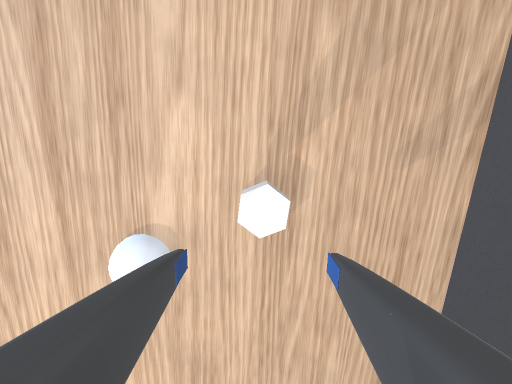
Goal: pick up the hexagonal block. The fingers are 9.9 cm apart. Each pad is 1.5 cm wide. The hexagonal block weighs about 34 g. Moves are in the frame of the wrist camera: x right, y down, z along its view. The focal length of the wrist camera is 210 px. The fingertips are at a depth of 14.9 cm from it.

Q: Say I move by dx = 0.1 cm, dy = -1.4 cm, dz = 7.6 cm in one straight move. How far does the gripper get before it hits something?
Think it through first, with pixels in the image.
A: Path of the gripper's tip: (257, 260) to (257, 223)
Height above the table: 6.3 cm to -1.4 cm
After 6.4 cm, a finger hits the table at (308, 222).
Answer: About 6.4 cm
